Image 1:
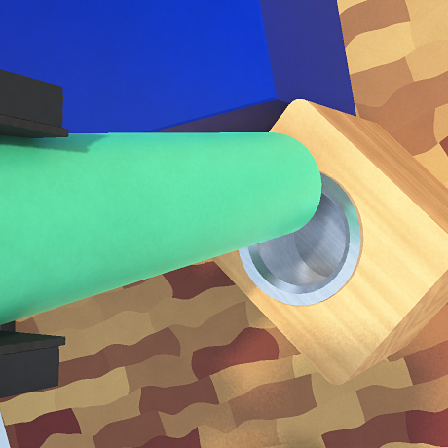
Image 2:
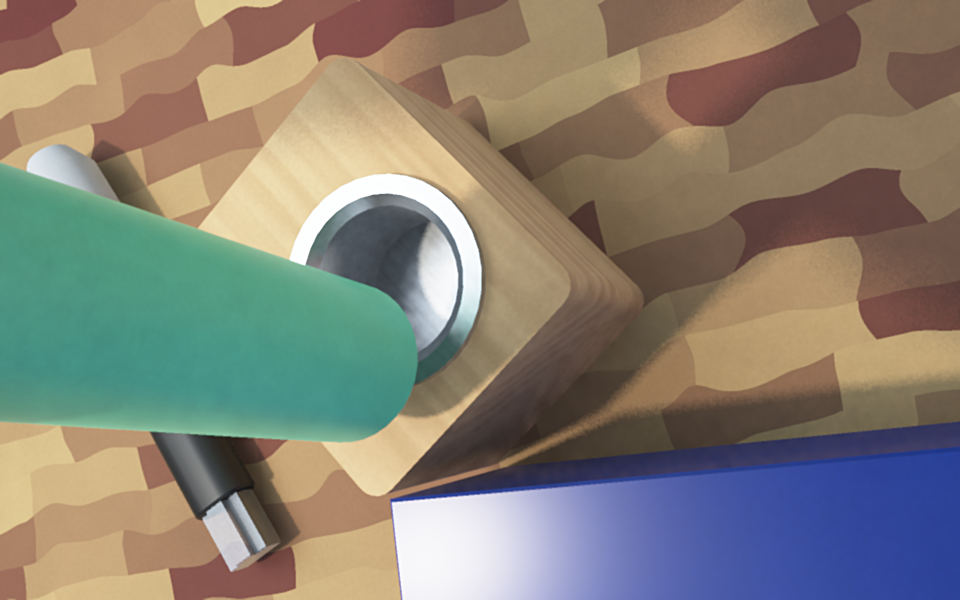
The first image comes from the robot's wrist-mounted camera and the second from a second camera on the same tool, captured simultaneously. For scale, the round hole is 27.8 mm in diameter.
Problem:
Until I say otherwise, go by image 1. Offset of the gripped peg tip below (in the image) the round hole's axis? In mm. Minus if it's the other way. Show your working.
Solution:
Tip at [274, 184], round hole at [296, 236]
Gap along the axis ≈ 11.5 mm
Pushed straight in, it lands at [295, 185]
Its miss has a component of 51.2 px up in the image
Scale that way ≈ 3.64 px/mm
Offset = 51.2 / 3.64 = 14.1 mm
So: -14.1
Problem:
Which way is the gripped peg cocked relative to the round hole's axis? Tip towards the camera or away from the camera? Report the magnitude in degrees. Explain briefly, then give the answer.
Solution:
If it were straight, the gripped peg would be seen about 29° from end-on
It's seen about 27° from end-on
Its tail end leans 29 - 27 = 2° towards the camera, so its tip points away from the camera
So: Away, 2 deg
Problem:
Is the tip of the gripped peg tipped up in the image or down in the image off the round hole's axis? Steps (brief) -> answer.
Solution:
Tip at [274, 184]
50 mm back along its center line: [153, 203]
If it were straight, that would be at [143, 176]
The difference has a component of 27.5 px down in the image
At about 5.28 px/mm, that's 27.5 / 5.28 = 5.2 mm
Its tail end leans asin(5.2 / 50) = 6° that way, so its tip points up in the image
So: Up
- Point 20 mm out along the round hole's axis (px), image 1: [259, 240]
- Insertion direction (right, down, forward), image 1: [0.33, -0.08, 0.94]
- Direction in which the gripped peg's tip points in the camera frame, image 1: [0.29, -0.18, 0.94]
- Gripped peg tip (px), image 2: [346, 362]
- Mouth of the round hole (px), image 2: [380, 282]
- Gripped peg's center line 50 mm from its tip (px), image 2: [137, 321]
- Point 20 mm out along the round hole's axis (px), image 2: [323, 274]
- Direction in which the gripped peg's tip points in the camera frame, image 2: [0.40, 0.15, 0.90]
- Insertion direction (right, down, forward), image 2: [0.37, 0.05, 0.93]
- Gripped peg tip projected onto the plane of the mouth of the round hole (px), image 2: [378, 362]
